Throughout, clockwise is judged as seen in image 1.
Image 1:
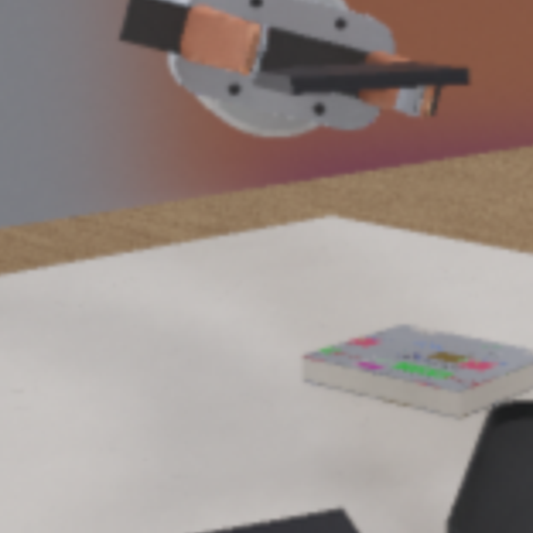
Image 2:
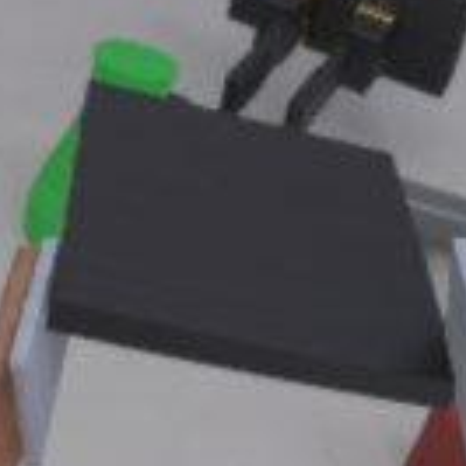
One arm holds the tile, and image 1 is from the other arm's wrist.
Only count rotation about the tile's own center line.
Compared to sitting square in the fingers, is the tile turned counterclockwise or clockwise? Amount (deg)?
counterclockwise, 17 degrees

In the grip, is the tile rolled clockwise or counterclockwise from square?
counterclockwise

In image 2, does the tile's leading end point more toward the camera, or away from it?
away
